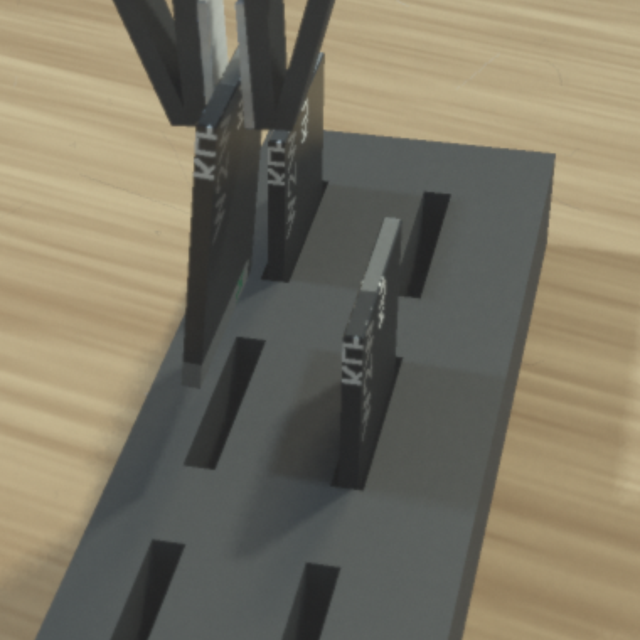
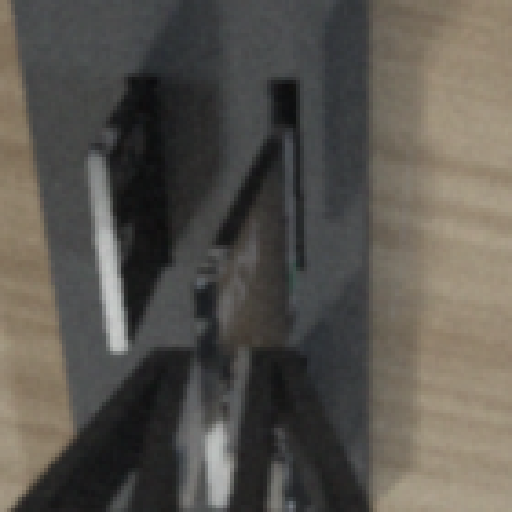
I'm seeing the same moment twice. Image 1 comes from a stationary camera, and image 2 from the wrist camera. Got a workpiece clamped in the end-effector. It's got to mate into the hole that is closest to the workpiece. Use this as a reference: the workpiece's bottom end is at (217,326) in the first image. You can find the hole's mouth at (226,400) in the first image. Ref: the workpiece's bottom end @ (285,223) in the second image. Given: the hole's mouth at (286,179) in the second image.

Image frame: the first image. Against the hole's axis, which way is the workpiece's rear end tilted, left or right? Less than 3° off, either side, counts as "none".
Right

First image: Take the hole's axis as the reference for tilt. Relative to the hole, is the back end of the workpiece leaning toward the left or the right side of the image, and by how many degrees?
Toward the right side, 4 degrees

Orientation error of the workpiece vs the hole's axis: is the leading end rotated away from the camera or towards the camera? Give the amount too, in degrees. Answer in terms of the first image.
Away, 1°
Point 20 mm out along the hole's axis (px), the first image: (224,251)
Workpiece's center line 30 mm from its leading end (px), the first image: (233,87)
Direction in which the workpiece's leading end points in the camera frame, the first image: [-0.04, 0.79, 0.61]
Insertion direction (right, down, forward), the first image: [0.03, 0.80, 0.60]
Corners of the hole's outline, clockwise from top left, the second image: (267,78), (299,79), (304,271), (275,270)
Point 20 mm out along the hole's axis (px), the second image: (262,267)
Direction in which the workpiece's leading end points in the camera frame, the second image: [0.14, -0.46, 0.88]
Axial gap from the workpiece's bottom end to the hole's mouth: 9.6 mm
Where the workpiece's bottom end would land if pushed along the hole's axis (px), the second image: (295,183)
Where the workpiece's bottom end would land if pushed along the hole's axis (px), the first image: (218,396)

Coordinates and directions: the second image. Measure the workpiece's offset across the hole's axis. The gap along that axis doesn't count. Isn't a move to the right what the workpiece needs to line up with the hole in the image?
No

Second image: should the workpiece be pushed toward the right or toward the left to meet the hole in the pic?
toward the left
